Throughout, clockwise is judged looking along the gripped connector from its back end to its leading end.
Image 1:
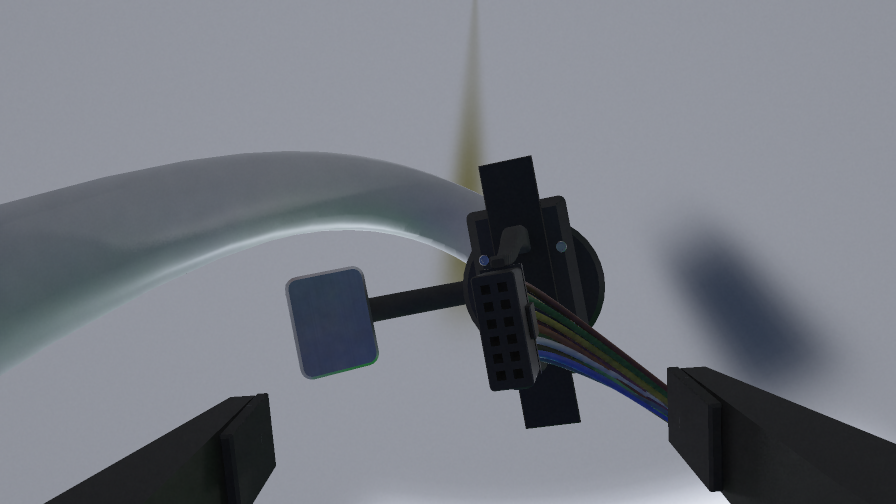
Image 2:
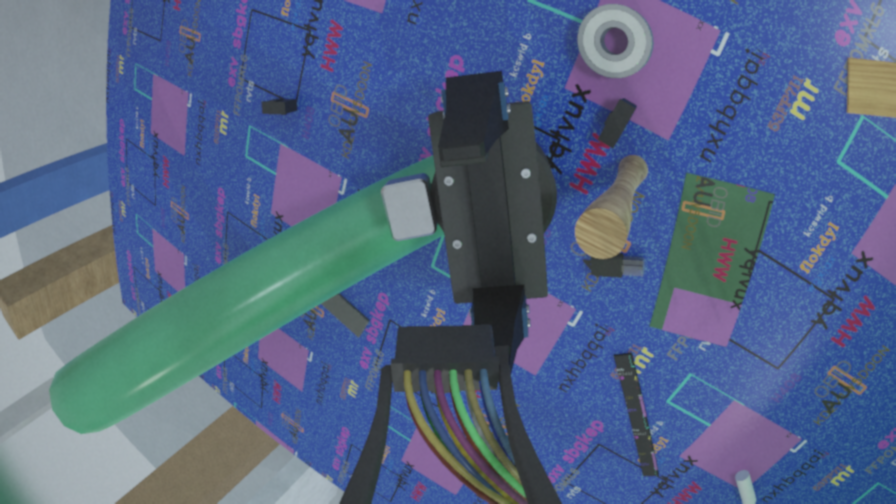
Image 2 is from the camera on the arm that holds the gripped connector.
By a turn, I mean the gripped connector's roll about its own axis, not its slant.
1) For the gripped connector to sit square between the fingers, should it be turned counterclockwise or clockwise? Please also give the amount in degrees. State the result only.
0°
